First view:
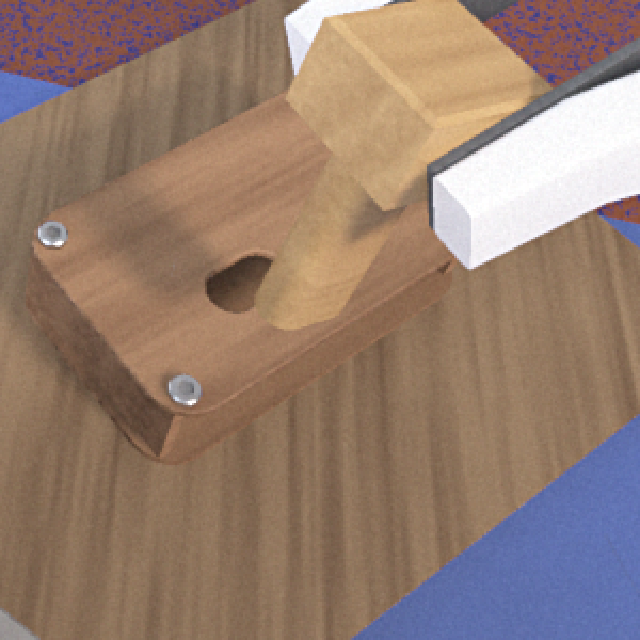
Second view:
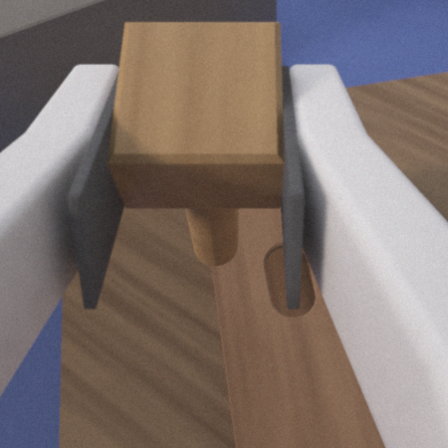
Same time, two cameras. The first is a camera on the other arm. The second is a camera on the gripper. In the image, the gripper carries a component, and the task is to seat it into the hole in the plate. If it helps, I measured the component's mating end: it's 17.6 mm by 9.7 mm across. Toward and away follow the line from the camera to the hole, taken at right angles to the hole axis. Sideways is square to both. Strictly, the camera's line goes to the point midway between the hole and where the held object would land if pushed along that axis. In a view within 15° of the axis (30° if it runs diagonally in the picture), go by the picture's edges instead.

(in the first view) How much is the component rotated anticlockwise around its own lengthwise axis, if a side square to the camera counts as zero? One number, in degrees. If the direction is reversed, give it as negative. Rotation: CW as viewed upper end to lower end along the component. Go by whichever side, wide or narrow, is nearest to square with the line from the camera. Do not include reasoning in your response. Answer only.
-32
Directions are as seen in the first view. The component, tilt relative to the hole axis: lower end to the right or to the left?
left
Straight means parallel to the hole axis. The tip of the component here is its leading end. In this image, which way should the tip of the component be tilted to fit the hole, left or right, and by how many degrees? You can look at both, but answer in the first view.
Right, 4 degrees
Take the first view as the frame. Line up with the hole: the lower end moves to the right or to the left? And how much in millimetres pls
10.1 mm left
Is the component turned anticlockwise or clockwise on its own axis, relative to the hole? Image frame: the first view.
clockwise
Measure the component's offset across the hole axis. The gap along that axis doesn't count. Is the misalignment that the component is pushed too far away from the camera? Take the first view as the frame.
No
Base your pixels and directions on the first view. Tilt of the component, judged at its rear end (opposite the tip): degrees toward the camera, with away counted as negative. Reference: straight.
-9°
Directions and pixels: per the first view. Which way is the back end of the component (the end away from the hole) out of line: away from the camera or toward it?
Away from the camera
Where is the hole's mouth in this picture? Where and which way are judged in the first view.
(246, 280)
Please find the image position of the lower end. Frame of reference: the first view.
(297, 303)
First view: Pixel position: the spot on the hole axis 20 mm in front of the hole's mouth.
(270, 221)
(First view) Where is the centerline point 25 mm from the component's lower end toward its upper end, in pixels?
(352, 210)
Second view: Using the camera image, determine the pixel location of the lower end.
(216, 227)
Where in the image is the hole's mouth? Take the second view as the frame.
(289, 278)
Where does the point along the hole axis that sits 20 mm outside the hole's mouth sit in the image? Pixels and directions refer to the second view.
(290, 237)
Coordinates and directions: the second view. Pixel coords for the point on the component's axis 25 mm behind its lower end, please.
(210, 180)
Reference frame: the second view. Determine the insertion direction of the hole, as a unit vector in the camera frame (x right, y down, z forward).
[0.04, 0.67, 0.74]
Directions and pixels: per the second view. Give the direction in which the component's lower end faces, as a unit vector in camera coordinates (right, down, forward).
[0.00, 0.54, 0.84]
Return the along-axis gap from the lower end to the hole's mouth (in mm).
17.5
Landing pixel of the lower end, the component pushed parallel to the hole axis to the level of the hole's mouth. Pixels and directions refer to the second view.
(222, 263)
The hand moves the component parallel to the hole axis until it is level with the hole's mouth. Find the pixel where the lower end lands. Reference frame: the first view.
(274, 353)
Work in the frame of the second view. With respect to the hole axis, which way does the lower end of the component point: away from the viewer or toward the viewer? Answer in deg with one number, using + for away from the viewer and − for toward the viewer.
+9
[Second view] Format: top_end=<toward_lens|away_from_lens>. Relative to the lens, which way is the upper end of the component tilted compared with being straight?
top_end=toward_lens
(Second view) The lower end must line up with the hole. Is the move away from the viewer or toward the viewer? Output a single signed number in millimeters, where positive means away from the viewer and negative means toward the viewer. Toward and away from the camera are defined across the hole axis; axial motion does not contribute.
-5.2
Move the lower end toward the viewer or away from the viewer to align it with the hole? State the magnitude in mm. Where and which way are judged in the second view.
5.2 mm toward
